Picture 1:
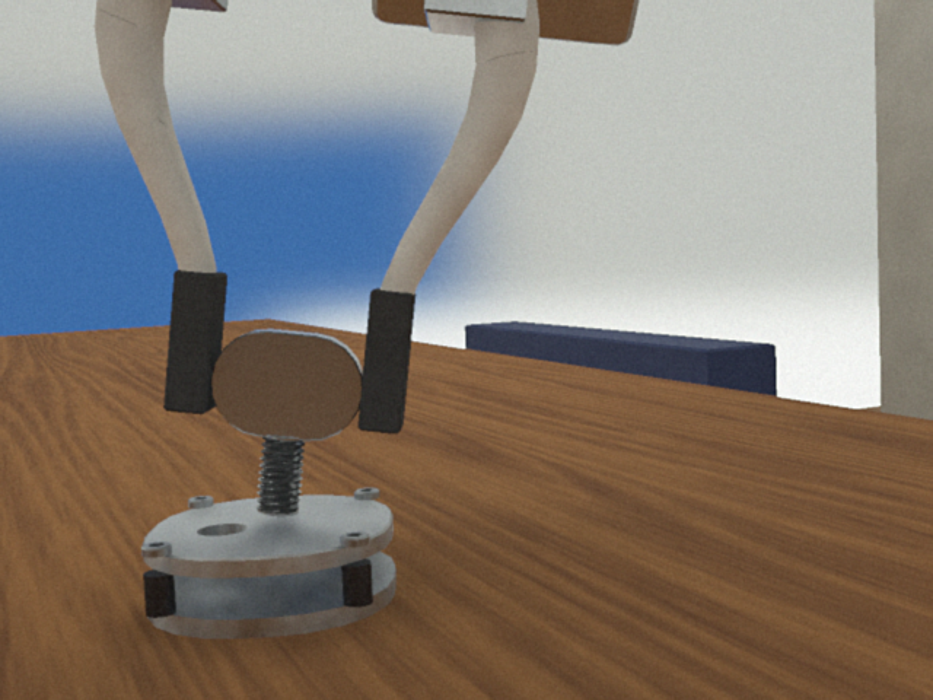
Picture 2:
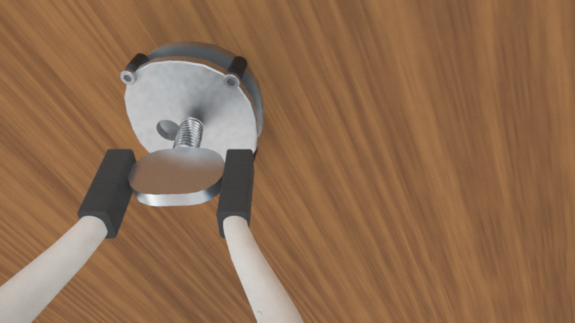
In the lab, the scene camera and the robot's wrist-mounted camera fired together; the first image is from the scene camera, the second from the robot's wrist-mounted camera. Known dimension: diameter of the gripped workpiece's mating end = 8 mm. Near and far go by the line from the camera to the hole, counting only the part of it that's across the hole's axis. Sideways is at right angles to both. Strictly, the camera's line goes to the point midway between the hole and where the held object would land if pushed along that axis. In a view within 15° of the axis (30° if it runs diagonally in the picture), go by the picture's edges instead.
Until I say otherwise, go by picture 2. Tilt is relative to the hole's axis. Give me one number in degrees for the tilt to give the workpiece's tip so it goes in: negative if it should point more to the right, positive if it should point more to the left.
-7°
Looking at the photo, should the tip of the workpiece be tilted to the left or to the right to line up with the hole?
To the right.
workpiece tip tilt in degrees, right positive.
-7
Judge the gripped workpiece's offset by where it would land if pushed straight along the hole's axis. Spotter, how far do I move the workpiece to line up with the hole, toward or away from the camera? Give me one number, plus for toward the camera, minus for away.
-8.3 mm
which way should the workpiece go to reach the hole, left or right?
left
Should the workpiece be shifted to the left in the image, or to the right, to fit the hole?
It should be shifted to the left.
